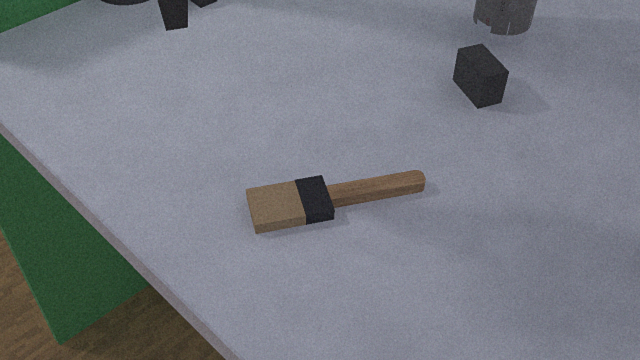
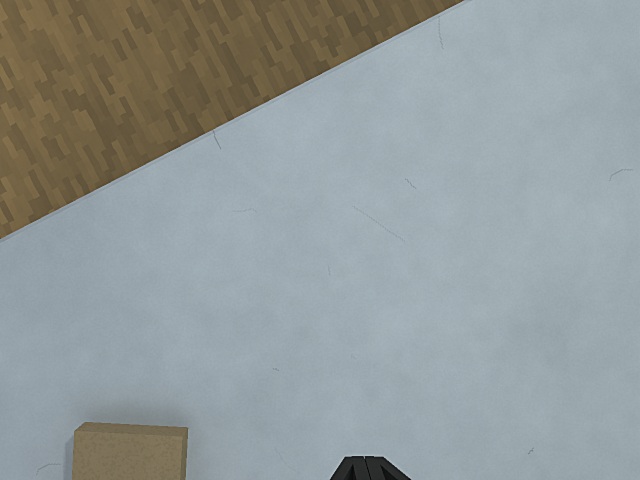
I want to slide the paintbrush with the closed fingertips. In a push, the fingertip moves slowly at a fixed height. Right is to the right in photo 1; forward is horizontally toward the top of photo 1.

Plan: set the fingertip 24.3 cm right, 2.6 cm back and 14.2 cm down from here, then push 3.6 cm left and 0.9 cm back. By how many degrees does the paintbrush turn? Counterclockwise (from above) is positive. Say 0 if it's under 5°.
0
